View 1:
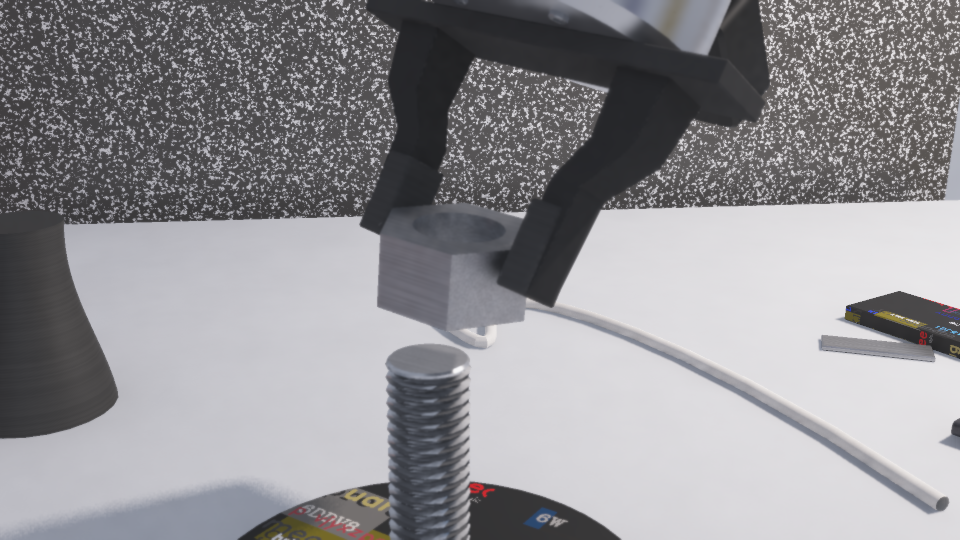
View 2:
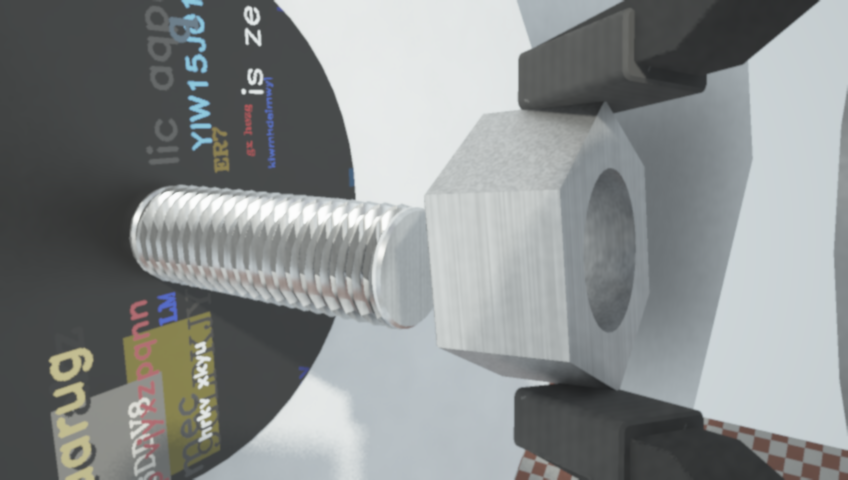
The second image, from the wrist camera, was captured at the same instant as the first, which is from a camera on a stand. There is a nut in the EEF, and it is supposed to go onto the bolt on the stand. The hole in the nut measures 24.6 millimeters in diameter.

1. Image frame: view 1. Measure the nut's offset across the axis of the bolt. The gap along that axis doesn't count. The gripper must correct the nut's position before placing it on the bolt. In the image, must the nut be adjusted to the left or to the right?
To the left

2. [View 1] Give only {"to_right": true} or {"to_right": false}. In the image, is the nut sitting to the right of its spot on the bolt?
{"to_right": true}

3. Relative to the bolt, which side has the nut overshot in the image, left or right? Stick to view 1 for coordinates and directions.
Right

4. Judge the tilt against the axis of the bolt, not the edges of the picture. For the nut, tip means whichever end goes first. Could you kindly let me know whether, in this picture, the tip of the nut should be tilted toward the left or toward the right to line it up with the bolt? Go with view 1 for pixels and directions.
The tip should be tilted toward the right.

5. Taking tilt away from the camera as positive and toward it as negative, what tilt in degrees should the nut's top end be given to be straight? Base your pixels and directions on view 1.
+4°

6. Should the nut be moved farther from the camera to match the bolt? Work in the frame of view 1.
Yes
